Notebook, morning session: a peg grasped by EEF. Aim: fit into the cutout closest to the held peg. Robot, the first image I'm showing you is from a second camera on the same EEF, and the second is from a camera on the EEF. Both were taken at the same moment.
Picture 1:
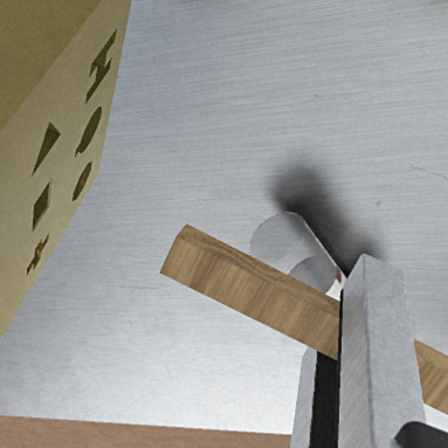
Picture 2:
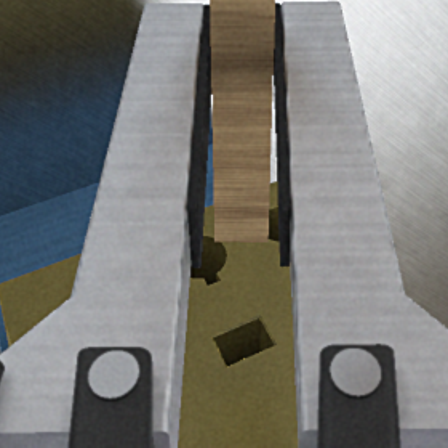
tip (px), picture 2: [241, 226]

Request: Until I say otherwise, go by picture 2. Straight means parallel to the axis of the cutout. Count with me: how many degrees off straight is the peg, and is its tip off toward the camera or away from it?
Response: 7 degrees, away from the camera.

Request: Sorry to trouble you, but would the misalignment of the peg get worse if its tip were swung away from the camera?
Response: Yes
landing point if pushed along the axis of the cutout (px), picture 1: [48, 199]
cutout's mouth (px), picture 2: [243, 340]

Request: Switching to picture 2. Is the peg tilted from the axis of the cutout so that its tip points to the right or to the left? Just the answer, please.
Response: left

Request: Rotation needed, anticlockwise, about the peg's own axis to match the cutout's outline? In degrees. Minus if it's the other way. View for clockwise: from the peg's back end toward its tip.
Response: +25

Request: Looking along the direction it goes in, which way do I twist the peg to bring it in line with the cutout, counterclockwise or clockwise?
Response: Twist it 25° counterclockwise.
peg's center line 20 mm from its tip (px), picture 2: [242, 147]

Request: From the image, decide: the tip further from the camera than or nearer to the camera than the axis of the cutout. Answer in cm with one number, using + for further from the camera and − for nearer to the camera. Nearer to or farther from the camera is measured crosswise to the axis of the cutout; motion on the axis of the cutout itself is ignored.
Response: +0.3

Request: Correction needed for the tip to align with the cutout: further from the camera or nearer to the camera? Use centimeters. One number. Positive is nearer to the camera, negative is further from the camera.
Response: +0.3
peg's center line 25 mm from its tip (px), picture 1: [285, 304]
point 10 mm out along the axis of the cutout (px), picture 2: [242, 301]
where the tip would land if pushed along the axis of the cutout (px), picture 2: [245, 325]
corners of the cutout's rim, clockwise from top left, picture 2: [213, 336], [259, 316], [274, 344], [226, 365]
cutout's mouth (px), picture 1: [42, 205]
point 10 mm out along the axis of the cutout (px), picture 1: [94, 225]
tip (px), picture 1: [172, 247]
